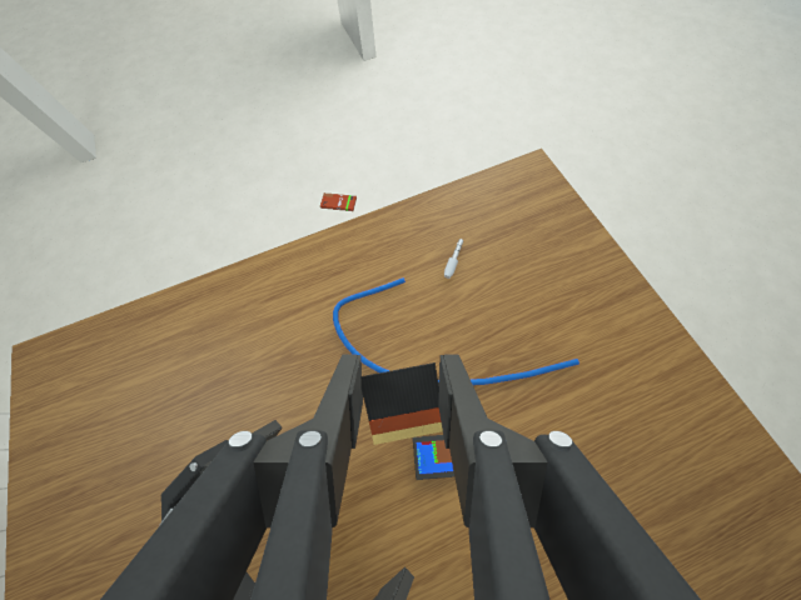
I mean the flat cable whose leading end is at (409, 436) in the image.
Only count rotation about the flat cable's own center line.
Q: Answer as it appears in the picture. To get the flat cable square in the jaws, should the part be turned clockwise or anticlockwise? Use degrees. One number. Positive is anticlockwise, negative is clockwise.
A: -4
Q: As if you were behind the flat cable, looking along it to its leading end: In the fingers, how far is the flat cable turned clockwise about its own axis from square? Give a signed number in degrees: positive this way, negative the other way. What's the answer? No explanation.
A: -4
